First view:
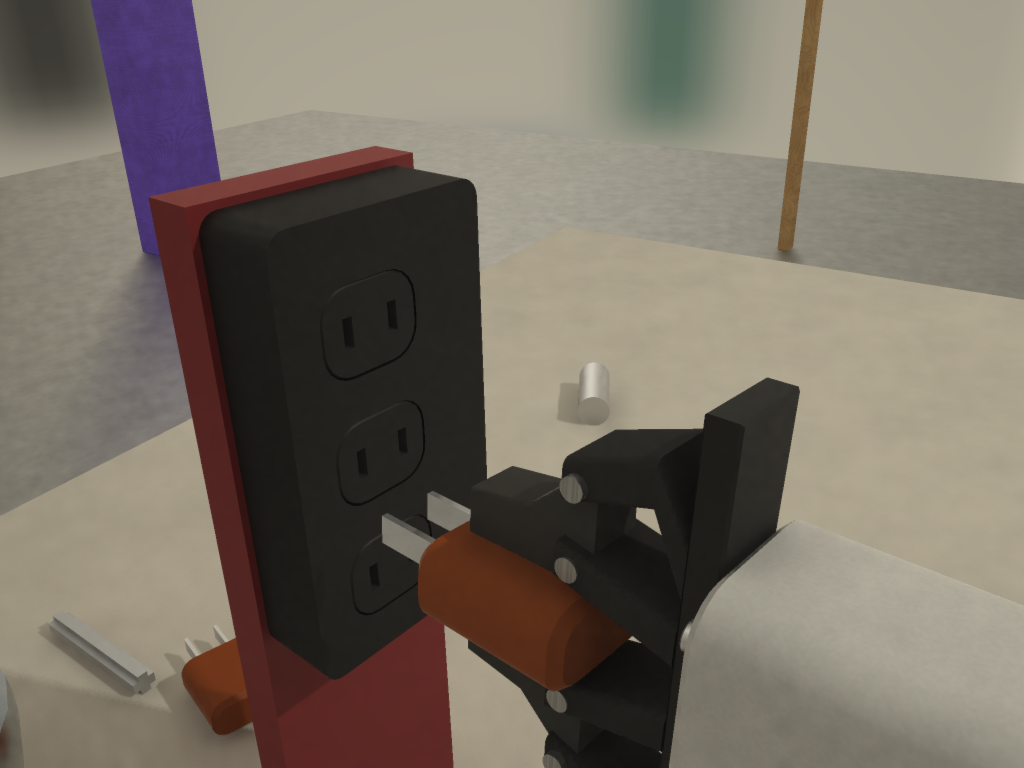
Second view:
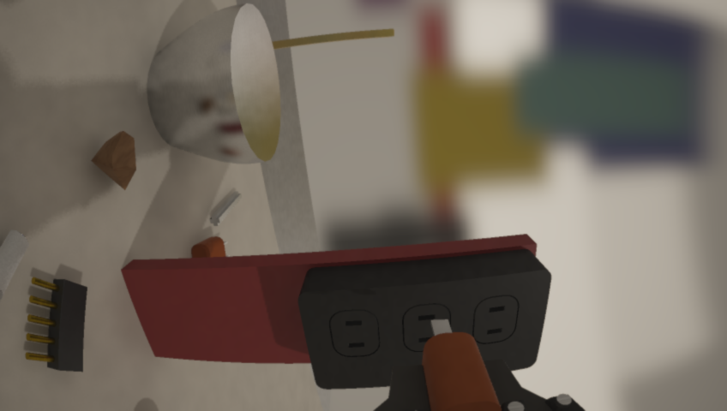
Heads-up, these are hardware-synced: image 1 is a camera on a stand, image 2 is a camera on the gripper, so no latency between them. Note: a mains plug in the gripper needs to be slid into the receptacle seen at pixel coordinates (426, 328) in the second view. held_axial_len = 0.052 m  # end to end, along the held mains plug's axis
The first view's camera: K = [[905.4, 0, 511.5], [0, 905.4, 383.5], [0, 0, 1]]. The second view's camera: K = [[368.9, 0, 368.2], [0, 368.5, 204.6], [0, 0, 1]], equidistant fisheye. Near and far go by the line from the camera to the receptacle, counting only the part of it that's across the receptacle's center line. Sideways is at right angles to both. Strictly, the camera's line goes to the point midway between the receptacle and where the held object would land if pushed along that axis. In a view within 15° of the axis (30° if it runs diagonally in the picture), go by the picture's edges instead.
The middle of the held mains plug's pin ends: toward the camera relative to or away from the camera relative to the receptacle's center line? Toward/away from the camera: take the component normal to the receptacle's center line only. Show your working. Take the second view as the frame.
The second view: leading end at (437, 334), receptacle at (426, 328)
The first view: leading end at (406, 515), receptacle at (382, 452)
Let g be the gap along the axis, d the offset away from the second view's camera, and s the offset to the right in the second view
s ≈ 3.7 mm
In the second view it looks 3.1 mm out along the axis: 0.61 g + 0.79 d - 0.01 s = 3.1
In the first view it looks 9.6 mm across the axis (down is positive): -0.8 d - 0.6 s = 9.6
Solving: g = 24.3 mm, d = -14.8 mm
Answer: Toward
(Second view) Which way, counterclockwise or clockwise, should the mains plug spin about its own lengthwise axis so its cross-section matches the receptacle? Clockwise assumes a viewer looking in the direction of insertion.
Counterclockwise
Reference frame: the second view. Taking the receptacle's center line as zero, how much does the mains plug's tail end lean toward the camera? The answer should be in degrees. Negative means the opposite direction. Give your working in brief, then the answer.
Leading end at (437, 334)
30 mm back along its center line: (451, 390)
If it were straight, that would be at (452, 391)
The difference has a component of 0.6 px toward the camera
At about 2.06 px/mm, that's 0.6 / 2.06 = 0.3 mm
Its tail end leans asin(0.3 / 30) = 1° that way, so its leading end points away from the camera
Answer: 1
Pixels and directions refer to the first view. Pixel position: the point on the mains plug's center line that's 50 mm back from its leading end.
(602, 620)
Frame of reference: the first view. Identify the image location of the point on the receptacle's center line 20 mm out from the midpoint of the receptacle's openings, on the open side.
(443, 481)
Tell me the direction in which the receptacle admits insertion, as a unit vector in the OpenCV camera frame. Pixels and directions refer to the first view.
[-0.76, -0.27, 0.59]
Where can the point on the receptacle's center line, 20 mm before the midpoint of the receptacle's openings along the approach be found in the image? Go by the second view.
(433, 357)
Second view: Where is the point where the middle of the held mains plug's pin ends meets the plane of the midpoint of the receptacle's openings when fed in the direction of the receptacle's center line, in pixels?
(428, 300)
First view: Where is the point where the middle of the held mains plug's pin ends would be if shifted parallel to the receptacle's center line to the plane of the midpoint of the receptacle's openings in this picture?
(331, 476)
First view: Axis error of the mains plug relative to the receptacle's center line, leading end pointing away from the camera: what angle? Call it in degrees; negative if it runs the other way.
0
